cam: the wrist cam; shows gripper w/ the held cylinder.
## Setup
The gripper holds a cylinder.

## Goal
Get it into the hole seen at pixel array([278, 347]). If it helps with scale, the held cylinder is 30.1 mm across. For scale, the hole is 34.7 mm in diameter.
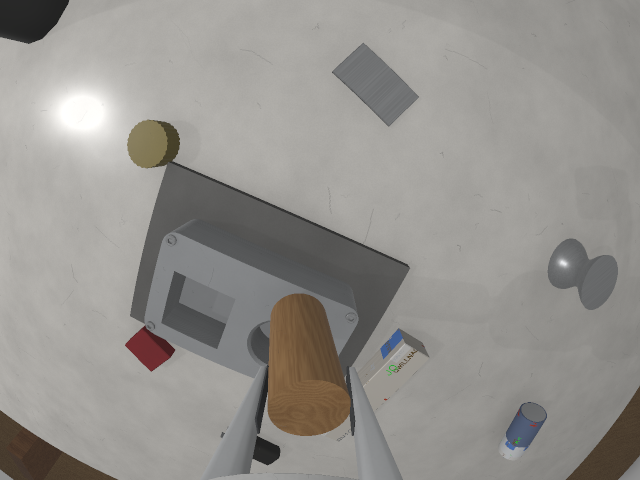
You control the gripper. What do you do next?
Tilt the cylinder's back end 7° left, pivoting on its leading end. Shift the cylinder 8.5 mm left and 28.0 mm to the far side. Then slide it straight in.
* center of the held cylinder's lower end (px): (298, 318)
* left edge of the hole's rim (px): (250, 342)
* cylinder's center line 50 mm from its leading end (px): (305, 378)
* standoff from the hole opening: 9.5 mm
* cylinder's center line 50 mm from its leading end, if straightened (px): (291, 378)
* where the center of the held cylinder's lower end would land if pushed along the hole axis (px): (299, 310)
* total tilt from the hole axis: 7°
